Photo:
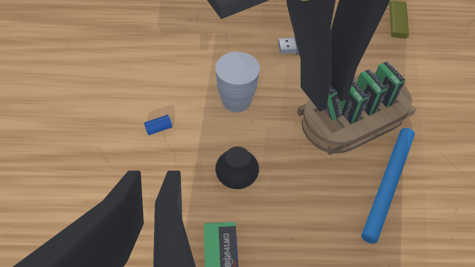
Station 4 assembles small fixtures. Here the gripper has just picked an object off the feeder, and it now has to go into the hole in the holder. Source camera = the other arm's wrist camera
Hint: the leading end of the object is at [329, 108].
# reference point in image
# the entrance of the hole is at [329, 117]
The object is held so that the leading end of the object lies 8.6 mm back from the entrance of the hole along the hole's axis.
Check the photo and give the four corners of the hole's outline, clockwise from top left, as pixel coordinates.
[313, 109], [326, 103], [345, 126], [332, 132]
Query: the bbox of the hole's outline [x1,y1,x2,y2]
[313, 103, 345, 132]
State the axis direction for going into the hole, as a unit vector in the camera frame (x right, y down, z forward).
[-0.02, 0.56, 0.83]
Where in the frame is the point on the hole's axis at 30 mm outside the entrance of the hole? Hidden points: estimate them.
[338, 87]
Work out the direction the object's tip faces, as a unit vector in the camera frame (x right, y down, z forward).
[0.30, 0.40, 0.87]
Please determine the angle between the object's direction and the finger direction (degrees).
17.1°
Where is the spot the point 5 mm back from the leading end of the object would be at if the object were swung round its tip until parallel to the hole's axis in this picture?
[331, 103]
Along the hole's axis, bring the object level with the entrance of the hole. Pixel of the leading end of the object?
[327, 116]
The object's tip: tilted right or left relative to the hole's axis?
Right
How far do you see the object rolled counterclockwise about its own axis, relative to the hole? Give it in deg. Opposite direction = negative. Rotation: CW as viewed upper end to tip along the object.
-1.2
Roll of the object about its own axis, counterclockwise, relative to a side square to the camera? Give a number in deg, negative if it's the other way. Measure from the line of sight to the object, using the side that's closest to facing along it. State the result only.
19.3
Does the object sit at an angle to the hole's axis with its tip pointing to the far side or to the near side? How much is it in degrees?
Far side, 15.2°
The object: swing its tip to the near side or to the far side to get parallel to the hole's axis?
Near side
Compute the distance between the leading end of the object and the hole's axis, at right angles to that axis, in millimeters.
1.4 mm
